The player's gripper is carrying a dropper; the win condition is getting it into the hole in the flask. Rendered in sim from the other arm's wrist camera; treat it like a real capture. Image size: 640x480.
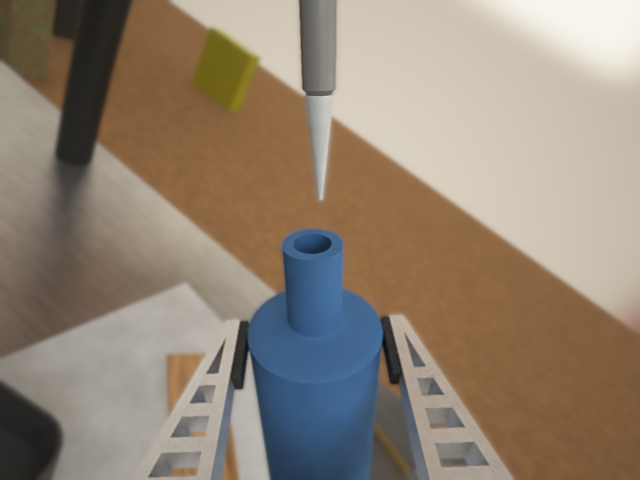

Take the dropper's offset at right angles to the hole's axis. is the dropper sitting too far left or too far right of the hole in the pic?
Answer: too far right
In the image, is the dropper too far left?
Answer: No
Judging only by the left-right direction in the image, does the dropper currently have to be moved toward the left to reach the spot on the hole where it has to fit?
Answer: Yes
